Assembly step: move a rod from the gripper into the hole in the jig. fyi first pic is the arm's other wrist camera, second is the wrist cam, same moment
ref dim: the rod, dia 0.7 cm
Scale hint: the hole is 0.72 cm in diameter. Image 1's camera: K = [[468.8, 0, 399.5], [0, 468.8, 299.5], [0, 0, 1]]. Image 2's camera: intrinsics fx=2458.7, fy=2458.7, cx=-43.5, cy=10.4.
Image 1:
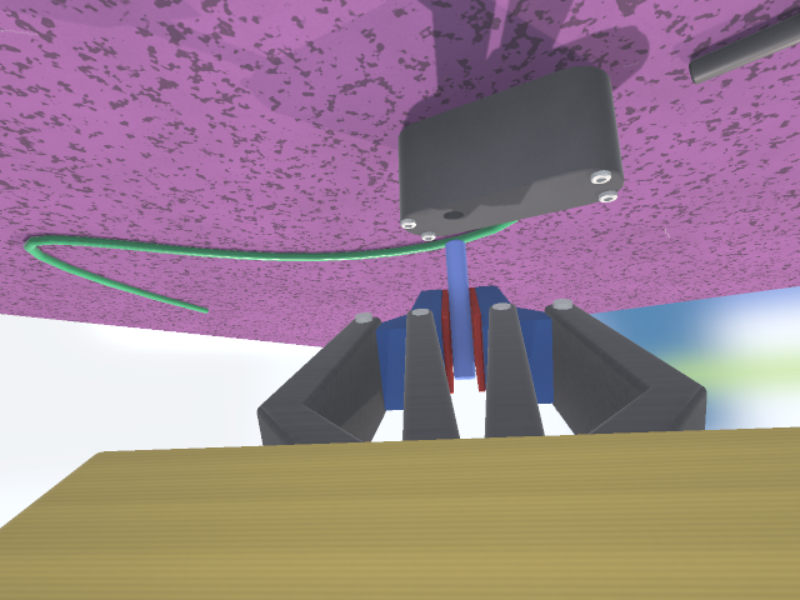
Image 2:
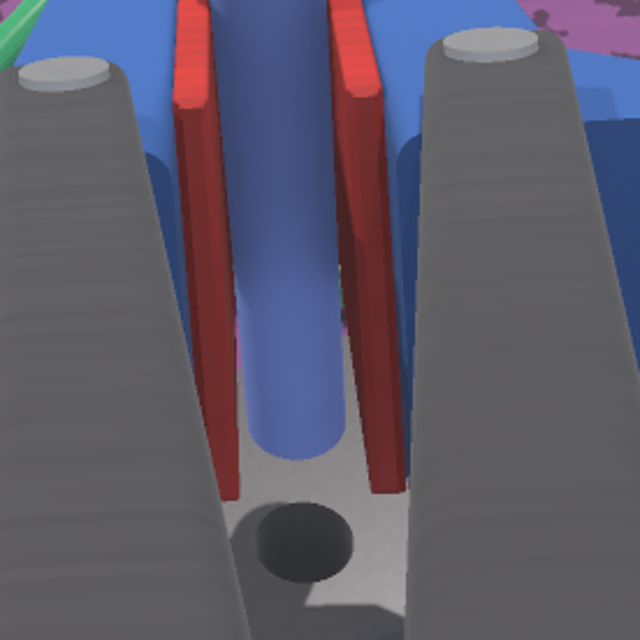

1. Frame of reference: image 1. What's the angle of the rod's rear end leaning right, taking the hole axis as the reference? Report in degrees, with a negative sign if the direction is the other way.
1

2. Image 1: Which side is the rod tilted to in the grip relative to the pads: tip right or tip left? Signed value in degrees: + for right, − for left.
0

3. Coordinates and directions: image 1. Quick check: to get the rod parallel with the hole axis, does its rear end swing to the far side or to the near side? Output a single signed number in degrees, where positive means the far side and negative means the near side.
1

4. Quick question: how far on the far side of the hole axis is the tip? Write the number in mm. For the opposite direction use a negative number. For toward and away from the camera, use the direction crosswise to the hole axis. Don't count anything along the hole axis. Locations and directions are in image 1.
3.7

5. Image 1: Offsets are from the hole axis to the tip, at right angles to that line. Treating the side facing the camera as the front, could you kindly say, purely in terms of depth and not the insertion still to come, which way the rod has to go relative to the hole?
Toward the front
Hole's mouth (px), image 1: (453, 215)
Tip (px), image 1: (455, 242)
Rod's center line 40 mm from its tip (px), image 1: (463, 357)
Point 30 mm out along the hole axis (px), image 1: (457, 300)
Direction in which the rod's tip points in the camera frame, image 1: [-0.04, -0.97, 0.24]
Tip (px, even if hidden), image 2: (296, 425)
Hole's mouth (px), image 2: (303, 542)
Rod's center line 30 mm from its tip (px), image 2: (276, 128)
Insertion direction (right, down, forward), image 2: [0.11, 0.75, 0.65]
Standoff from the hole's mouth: 8.5 mm
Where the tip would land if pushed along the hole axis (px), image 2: (299, 500)
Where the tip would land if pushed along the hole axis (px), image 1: (453, 219)

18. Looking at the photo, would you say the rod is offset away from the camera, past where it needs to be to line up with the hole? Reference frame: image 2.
Yes

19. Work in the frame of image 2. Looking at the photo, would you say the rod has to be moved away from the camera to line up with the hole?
No

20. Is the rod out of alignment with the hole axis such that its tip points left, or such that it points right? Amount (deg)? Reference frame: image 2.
Right, 1°
